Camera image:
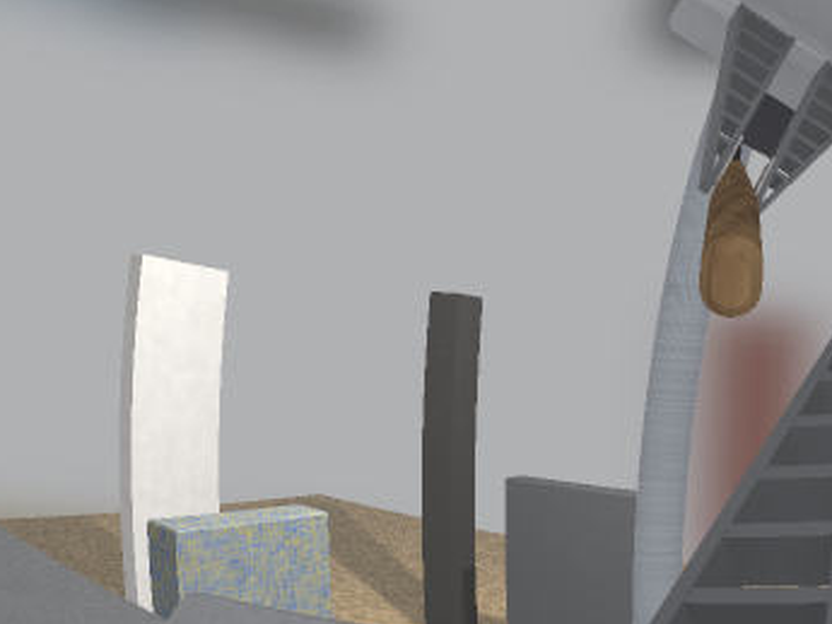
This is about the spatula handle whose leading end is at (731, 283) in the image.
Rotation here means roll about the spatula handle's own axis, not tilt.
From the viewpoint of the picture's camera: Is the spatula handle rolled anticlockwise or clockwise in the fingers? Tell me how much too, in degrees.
28° anticlockwise
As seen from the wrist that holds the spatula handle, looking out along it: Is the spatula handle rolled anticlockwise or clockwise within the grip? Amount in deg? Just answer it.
28° clockwise
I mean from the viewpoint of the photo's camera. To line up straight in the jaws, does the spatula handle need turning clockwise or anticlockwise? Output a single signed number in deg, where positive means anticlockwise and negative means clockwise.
-28
